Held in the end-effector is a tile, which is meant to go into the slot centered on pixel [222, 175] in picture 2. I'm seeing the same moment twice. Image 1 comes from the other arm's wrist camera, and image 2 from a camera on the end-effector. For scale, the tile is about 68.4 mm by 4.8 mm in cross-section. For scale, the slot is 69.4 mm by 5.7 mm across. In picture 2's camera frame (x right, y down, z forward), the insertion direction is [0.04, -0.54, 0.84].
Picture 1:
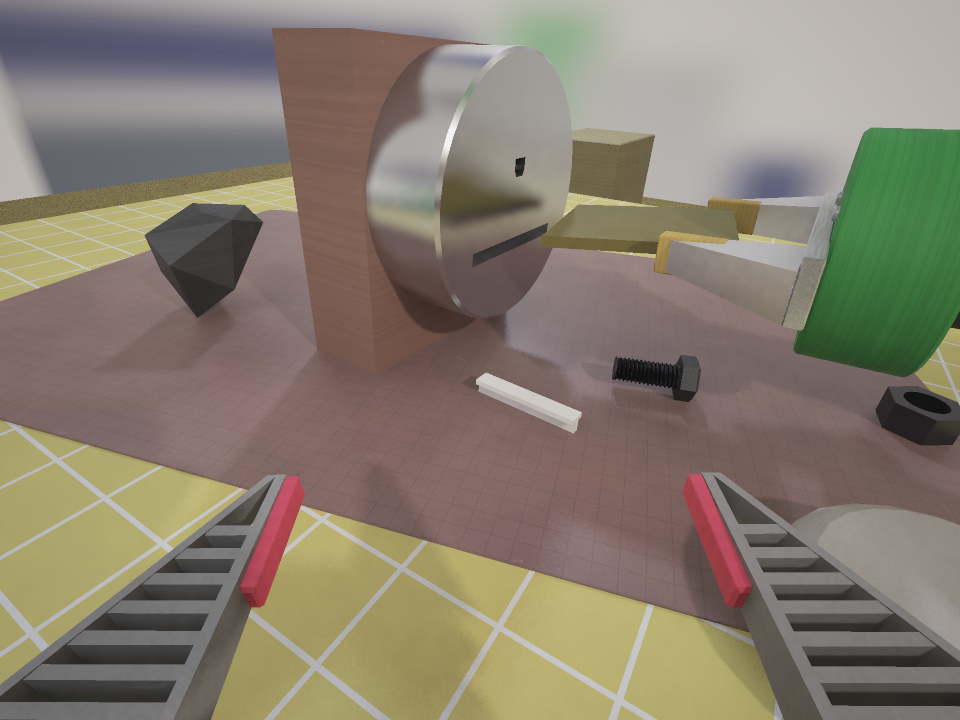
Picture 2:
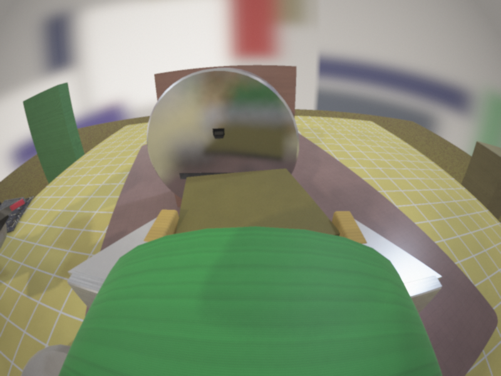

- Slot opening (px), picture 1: (514, 242)
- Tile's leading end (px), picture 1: (561, 223)
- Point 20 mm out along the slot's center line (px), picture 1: (551, 251)
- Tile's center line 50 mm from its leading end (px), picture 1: (673, 228)
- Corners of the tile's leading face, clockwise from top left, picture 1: (541, 235), (577, 204), (577, 213), (541, 247)
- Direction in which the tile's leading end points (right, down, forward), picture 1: [-0.92, -0.14, 0.36]
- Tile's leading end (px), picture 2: (237, 175)
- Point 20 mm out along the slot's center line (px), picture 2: (218, 189)
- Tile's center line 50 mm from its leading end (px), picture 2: (251, 216)
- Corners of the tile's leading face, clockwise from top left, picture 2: (186, 177), (285, 168), (285, 174), (187, 183)
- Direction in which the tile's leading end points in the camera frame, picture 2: [-0.16, -0.44, 0.88]
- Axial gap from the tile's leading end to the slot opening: 17 mm
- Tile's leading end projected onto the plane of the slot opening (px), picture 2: (239, 164)
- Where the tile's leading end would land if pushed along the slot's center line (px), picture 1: (529, 216)
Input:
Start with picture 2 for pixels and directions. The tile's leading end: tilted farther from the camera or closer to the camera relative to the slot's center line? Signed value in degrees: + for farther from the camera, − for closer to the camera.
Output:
8.4
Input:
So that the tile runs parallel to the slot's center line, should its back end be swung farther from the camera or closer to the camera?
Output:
Farther
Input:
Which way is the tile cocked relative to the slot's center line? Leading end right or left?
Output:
Left
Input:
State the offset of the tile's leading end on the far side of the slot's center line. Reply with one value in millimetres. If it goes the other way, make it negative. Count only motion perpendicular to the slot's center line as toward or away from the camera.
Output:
-13
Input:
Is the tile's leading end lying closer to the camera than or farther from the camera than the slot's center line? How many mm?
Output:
Closer, 13 mm
